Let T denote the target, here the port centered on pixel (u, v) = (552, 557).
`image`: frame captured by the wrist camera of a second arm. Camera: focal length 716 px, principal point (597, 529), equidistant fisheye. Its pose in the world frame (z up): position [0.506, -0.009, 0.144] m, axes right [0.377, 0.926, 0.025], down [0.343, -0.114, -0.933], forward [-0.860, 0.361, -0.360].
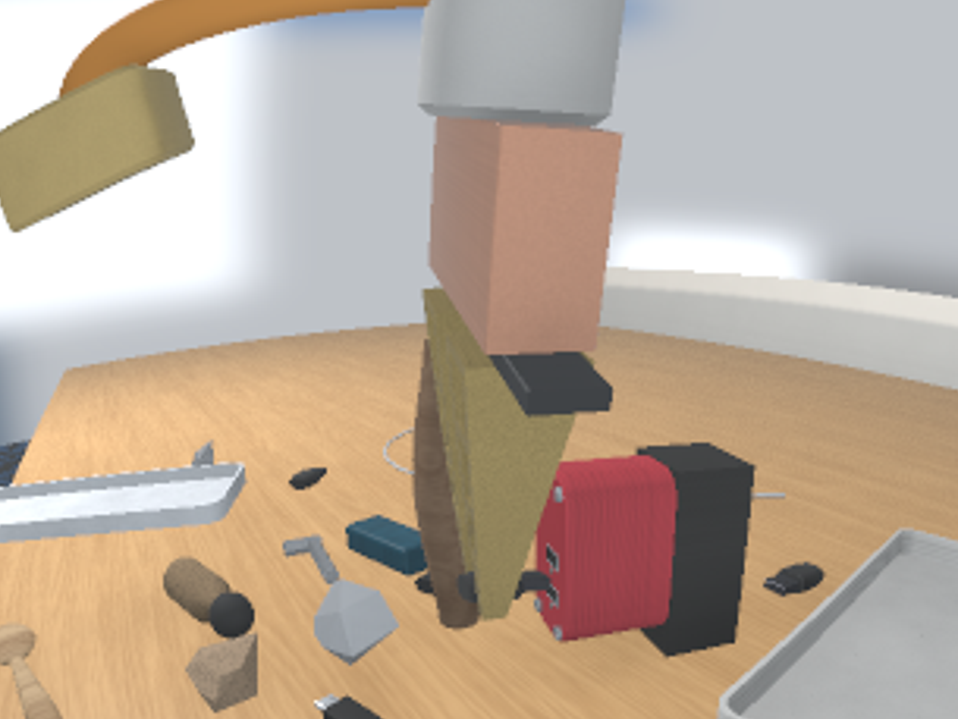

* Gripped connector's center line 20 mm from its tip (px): (492, 585)
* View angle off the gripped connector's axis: 65°
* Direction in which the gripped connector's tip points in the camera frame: [0.87, -0.07, 0.50]
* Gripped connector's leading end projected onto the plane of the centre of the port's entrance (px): (551, 578)
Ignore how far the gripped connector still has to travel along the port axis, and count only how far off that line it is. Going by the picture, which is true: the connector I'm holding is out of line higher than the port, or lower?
lower
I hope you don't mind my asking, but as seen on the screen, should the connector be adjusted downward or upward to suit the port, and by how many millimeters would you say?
Upward, 7.2 mm
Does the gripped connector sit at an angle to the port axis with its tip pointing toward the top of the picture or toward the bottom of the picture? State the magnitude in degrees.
Down, 2°
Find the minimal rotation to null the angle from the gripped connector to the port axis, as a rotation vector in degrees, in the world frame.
[5, 0, -7]
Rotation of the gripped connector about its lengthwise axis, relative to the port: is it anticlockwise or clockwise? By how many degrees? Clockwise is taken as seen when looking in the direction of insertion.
Can't tell exactly from this view: probably between 15° clockwise and 30° anticlockwise. A closer look or another angle would help.
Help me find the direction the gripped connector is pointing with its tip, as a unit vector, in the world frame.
[-0.12, 0.99, -0.09]
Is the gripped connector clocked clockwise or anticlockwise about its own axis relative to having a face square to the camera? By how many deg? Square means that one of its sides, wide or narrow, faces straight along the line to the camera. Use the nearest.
Hard to tell from this view: somewhere between 45° clockwise and 1° clockwise. A closer look or another angle would help.
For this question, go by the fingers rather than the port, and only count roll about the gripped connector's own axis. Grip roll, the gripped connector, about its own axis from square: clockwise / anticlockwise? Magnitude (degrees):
Can't tell exactly from this view: somewhere between 16° clockwise and 28° anticlockwise. A closer look or another angle would help.
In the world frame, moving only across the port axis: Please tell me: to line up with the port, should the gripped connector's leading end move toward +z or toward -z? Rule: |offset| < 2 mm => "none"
+z
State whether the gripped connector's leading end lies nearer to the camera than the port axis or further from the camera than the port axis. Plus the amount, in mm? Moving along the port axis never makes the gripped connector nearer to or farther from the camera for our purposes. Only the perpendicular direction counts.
Hard to tell from this view: somewhere between 7.0 mm nearer and 9.0 mm further. I'd look again from closer, or from another side.
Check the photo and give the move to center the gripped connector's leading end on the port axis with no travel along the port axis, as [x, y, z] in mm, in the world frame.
[0.2, 0.0, 8.1]
